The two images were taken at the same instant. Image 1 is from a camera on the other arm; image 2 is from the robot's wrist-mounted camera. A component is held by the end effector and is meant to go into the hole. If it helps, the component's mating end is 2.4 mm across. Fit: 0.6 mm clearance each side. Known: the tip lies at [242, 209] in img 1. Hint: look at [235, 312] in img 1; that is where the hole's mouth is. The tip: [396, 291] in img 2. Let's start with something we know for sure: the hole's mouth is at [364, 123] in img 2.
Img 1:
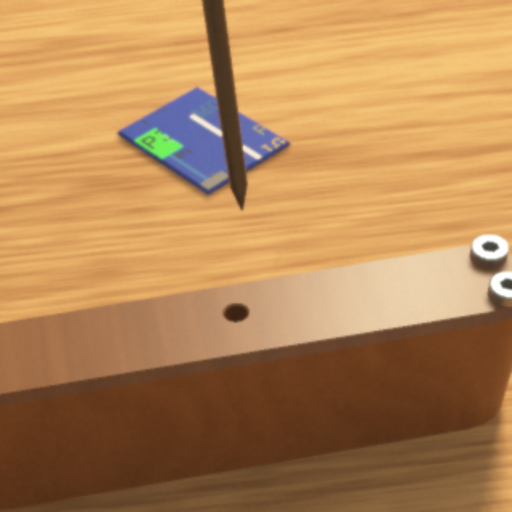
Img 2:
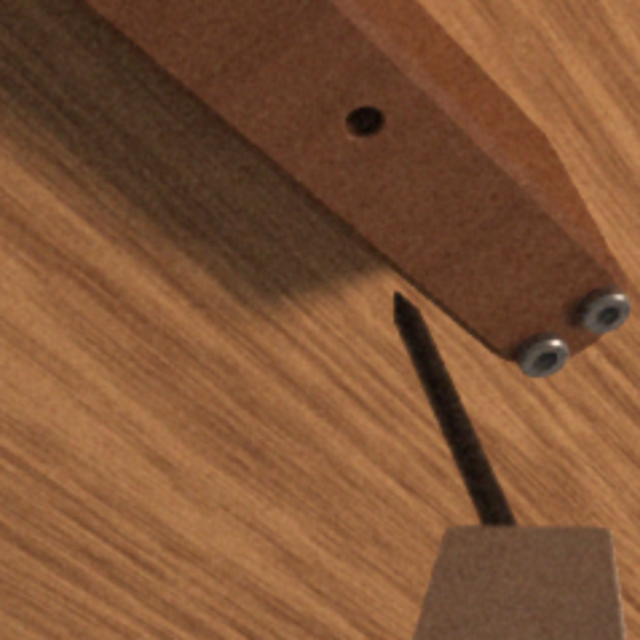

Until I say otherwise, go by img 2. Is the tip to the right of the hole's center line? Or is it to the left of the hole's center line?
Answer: Left
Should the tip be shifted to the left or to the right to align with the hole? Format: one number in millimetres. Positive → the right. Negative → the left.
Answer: 3
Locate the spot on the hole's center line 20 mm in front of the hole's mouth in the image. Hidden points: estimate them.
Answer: [422, 264]
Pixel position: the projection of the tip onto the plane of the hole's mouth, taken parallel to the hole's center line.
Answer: [341, 150]
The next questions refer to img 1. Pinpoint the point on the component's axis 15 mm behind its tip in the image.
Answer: [225, 94]
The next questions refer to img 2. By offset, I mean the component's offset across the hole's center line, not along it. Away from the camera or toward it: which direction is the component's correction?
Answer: Toward the camera.
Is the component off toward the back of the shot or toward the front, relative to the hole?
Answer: Toward the back
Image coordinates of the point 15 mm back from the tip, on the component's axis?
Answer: [447, 406]
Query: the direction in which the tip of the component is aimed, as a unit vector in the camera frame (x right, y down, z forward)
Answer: [-0.28, -0.51, 0.81]
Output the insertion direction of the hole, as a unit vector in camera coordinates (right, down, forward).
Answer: [-0.28, -0.60, 0.75]
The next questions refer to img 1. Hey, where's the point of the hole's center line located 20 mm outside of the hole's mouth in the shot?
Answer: [230, 193]
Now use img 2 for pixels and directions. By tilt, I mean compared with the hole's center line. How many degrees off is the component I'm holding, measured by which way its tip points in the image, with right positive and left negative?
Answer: -1.9°
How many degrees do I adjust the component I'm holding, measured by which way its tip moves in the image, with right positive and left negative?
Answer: 1.9°
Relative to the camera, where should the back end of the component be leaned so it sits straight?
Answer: Away from the camera
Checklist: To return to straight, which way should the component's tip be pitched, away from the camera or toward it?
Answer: The tip should be pitched 5.8° toward the camera.
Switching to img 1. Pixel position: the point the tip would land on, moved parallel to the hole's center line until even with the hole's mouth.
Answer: [246, 327]
